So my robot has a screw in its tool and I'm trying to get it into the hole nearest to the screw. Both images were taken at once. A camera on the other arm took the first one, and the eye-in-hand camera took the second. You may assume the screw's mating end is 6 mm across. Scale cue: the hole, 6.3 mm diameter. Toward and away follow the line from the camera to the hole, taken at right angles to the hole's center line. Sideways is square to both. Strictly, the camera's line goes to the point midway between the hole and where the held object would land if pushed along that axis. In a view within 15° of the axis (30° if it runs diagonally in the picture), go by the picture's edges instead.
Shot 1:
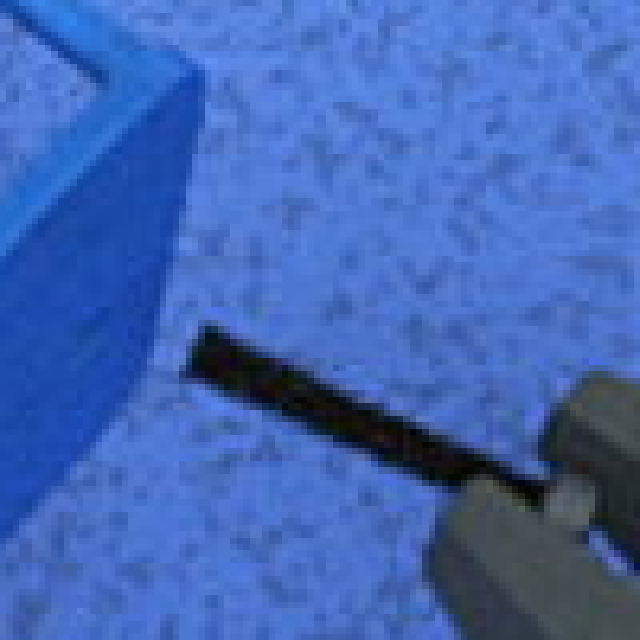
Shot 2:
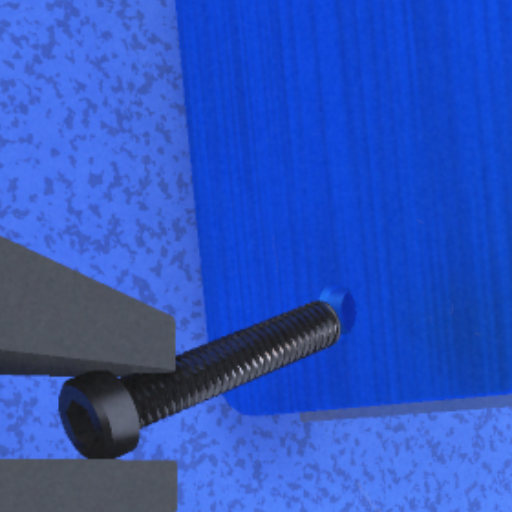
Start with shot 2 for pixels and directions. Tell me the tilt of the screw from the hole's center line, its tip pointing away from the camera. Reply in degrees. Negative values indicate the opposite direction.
+2
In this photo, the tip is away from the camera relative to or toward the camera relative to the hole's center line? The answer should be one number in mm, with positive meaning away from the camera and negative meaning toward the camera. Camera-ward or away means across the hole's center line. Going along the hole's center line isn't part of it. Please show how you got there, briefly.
Shot 2: tip at [325, 322], hole at [336, 311]
Shot 1: tip at [192, 349], hole at [85, 341]
Let g be the gap along the axis, d the offset away from shot 2's camera, and s the offset downward in shot 2
s ≈ 1.3 mm
In shot 2 it looks 1.4 mm out along the axis: 0.75 g + 0.67 d = 1.4
In shot 1 it looks 7.4 mm out along the axis: 0.97 g + 0.2 d + 0.11 s = 7.4
Solving: g = 9.2 mm, d = -8.2 mm
Answer: -8.2
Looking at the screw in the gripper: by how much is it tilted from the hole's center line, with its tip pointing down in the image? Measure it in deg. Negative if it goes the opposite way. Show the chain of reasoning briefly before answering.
Tip at [325, 322]
30 mm back along its center line: [123, 406]
If it were straight, that would be at [106, 328]
The difference has a component of 77.7 px down in the image
At about 9.65 px/mm, that's 77.7 / 9.65 = 8.1 mm
Its rear end leans asin(8.1 / 30) = 16° that way, so its tip points up in the image
Answer: -16
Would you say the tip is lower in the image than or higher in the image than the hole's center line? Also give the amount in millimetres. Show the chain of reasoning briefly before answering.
Tip at [325, 322], hole at [336, 311]
Gap along the axis ≈ 9.1 mm
Pushed straight in, it lands at [378, 321]
Its miss has a component of 10.5 px down in the image
Scale that way ≈ 7.75 px/mm
Offset = 10.5 / 7.75 = 1.4 mm
Answer: Lower, 1.4 mm
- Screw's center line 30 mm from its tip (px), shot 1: [529, 502]
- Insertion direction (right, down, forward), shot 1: [-0.74, -0.55, 0.38]
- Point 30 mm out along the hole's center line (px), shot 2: [141, 315]
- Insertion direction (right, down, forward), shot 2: [0.77, -0.10, 0.64]
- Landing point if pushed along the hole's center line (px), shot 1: [109, 282]
